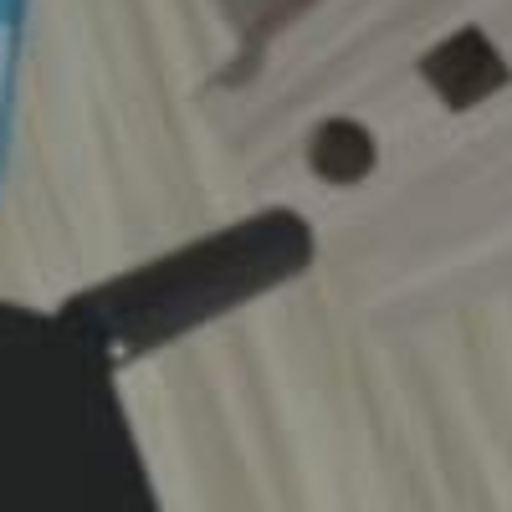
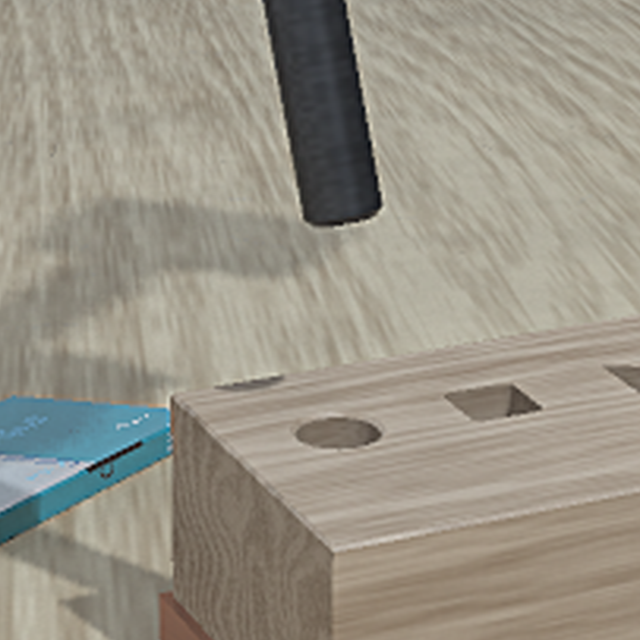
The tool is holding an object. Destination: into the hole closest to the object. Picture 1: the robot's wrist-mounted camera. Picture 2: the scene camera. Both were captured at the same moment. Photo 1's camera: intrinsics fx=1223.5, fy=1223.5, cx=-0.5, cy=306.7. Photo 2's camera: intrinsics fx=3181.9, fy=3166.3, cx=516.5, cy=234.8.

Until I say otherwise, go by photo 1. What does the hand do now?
Swing the object's back end 15° right and 8° down in the image, pivoting on its leading end. Shift the object 0.9 mm left. Then slide it straight in.
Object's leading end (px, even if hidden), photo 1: (285, 240)
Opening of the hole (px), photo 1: (338, 152)
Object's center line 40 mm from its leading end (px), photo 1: (107, 326)
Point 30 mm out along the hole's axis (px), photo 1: (279, 236)
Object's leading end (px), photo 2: (344, 220)
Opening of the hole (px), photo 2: (338, 430)
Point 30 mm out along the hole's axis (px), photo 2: (339, 218)
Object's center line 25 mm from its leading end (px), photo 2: (309, 31)
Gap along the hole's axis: 29.9 mm
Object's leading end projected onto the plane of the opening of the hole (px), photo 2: (343, 432)
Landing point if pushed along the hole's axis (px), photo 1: (343, 155)

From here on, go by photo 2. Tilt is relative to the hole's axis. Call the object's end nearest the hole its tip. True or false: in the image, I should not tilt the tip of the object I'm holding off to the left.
False

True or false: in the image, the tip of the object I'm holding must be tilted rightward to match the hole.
False

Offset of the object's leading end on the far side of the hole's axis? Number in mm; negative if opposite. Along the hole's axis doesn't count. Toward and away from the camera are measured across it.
-0.7
